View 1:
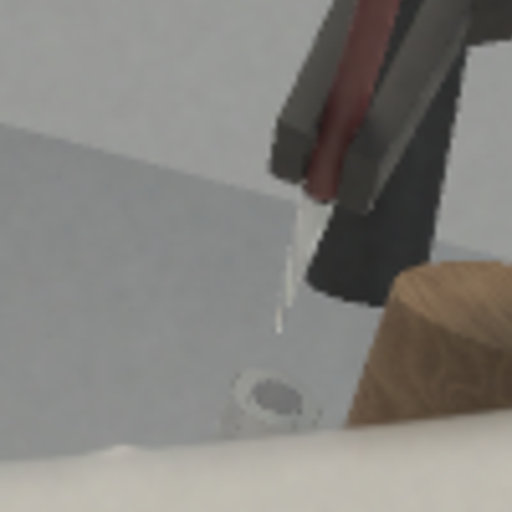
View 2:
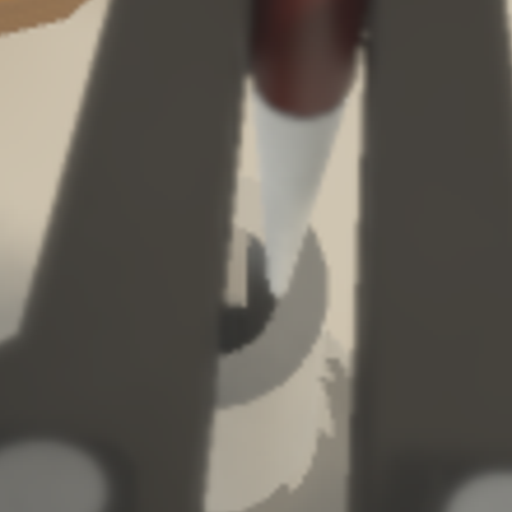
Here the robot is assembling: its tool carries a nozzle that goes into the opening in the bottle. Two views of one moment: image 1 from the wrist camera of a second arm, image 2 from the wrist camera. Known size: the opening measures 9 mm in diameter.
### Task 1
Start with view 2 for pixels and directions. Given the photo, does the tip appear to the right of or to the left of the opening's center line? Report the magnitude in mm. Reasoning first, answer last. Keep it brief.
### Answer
Tip at (278, 287), opening at (210, 287)
Gap along the axis ≈ 10.3 mm
Pushed straight in, it lands at (275, 335)
Its miss has a component of 66.2 px right
Scale that way ≈ 15.3 px/mm
Offset = 66.2 / 15.3 = 4.3 mm
Final answer: 4.3 mm right
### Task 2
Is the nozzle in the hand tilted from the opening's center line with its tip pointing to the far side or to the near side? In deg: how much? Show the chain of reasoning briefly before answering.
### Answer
If it were straight, the nozzle would be seen about 17° from end-on
It's seen about 23° from end-on
Its rear end leans 23 - 17 = 6° to the far side, so its tip points to the near side
Final answer: 6° to the near side
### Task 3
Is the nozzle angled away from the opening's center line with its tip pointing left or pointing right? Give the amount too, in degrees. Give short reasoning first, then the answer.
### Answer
Tip at (278, 287)
30 mm back along its center line: (303, 56)
If it were straight, that would be at (288, 110)
The difference has a component of 15.5 px right
At about 19.09 px/mm, that's 15.5 / 19.09 = 0.8 mm
Its rear end leans asin(0.8 / 30) = 2° that way, so its tip points left
Final answer: 2° left
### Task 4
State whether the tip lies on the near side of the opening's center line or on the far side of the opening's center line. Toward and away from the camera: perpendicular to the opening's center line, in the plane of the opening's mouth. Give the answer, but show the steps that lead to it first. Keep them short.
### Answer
View 2: tip at (278, 287), opening at (210, 287)
View 1: tip at (276, 329), opening at (277, 397)
Let g be the gap along the axis, d the offset away from view 2's camera, and s the offset to the right in view 2
s ≈ 4.3 mm
In view 2 it looks -0.1 mm out along the axis: 0.29 g + 0.96 d - 0.04 s = -0.1
In view 1 it looks 10.3 mm out along the axis: 0.82 g - 0.58 d + 0.03 s = 10.3
Solving: g = 10.3 mm, d = -3.0 mm
Final answer: near side
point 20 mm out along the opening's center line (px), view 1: (314, 301)
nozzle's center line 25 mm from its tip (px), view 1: (314, 209)
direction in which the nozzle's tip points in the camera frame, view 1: [-0.15, 0.81, 0.57]
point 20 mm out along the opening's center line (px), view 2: (208, 184)
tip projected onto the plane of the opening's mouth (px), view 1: (258, 377)
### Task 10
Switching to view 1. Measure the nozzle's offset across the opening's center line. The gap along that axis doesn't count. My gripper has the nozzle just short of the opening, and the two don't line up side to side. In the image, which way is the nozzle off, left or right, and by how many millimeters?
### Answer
Left, 4.1 mm
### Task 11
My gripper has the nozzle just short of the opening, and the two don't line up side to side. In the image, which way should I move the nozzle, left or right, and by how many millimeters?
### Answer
Right, 4.1 mm
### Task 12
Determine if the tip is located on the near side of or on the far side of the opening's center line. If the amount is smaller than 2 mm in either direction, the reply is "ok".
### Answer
far side
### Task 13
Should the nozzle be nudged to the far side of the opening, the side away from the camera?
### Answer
No
